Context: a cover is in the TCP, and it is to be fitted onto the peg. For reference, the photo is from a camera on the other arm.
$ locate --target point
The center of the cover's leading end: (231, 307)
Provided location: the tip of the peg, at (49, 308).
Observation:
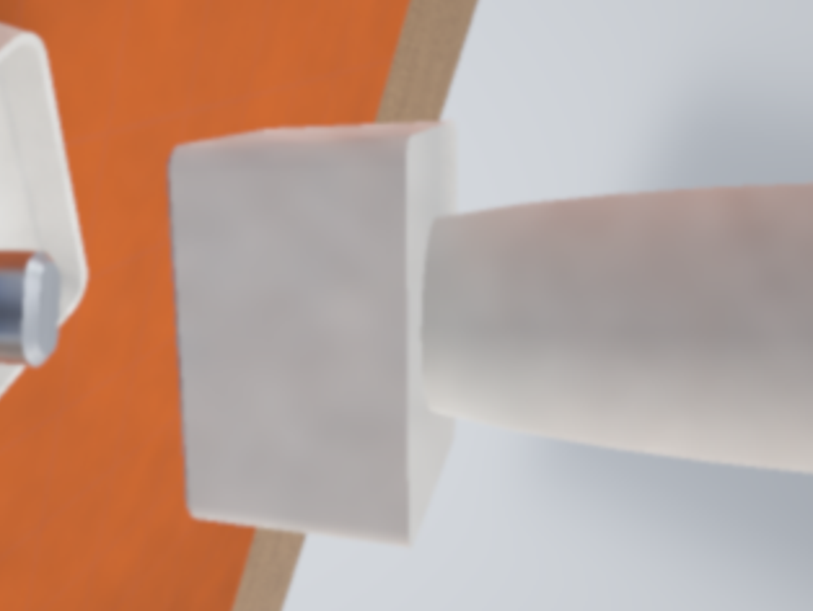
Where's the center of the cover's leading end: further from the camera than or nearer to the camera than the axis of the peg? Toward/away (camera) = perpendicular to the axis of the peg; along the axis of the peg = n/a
Further
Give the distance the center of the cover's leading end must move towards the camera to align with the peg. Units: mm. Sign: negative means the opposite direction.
4.1
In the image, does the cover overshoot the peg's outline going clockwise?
No.
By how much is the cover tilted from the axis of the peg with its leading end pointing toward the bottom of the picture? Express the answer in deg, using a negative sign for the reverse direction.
0
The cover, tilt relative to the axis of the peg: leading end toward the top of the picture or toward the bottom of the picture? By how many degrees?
0°
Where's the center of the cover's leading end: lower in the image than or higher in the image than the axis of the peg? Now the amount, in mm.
Higher, 0.4 mm
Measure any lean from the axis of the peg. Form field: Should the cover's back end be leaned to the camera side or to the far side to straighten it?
The back end should be leaned 4° to the far side.
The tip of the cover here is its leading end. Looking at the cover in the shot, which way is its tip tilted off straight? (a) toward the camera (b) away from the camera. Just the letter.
b
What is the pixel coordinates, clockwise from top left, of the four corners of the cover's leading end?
(161, 147), (269, 128), (279, 419), (184, 525)
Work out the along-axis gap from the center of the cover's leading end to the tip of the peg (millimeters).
8.6 mm
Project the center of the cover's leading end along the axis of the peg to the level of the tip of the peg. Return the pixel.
(82, 302)
